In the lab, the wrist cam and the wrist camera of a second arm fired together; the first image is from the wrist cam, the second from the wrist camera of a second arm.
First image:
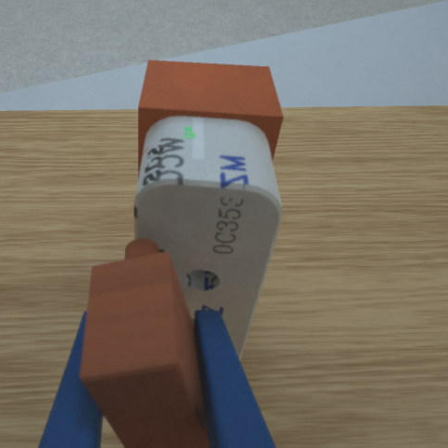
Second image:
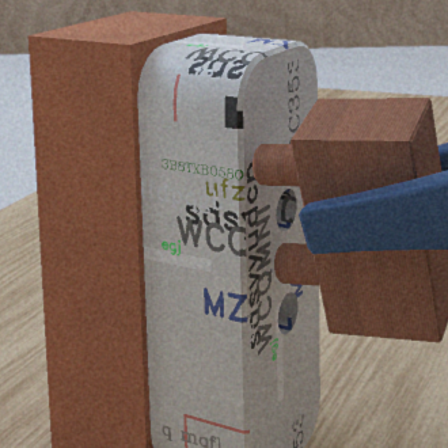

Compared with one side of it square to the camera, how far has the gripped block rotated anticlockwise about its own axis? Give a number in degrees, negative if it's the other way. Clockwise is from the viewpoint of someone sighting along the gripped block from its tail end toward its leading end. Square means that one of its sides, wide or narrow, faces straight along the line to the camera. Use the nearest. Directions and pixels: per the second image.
34
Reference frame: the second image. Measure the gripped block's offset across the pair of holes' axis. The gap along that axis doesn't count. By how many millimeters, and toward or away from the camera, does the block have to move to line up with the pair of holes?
16 mm away from the camera.
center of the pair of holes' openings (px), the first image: (198, 304)
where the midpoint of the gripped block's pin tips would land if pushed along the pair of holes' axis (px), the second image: (256, 212)
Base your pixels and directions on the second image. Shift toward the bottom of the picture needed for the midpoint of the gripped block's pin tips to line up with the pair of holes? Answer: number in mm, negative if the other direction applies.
8
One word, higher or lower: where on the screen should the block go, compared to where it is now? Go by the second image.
lower
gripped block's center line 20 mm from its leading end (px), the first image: (157, 368)
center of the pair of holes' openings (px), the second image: (287, 262)
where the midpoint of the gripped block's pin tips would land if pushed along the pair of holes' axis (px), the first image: (154, 268)
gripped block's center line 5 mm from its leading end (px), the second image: (295, 215)
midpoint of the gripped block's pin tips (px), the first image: (153, 278)
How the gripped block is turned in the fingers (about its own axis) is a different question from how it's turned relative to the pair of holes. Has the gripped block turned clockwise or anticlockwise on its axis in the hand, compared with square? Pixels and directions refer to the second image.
anticlockwise
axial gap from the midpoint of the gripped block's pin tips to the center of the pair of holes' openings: 3 mm
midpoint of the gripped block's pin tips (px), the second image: (270, 214)
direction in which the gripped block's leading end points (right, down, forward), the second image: [-0.91, 0.02, 0.42]
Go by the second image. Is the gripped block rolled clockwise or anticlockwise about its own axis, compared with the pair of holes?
anticlockwise
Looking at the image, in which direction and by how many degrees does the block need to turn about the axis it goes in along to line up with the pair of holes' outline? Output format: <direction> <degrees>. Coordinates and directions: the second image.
clockwise 15
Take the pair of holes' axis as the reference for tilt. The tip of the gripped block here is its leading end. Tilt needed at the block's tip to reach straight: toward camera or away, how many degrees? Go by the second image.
Away, 5°
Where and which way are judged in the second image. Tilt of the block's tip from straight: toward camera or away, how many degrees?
Toward, 5°
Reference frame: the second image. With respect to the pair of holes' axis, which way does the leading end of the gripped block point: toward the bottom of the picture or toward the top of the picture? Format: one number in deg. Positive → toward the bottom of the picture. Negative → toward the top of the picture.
7
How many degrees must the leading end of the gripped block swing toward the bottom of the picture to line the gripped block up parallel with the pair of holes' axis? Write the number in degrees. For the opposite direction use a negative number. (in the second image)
-7
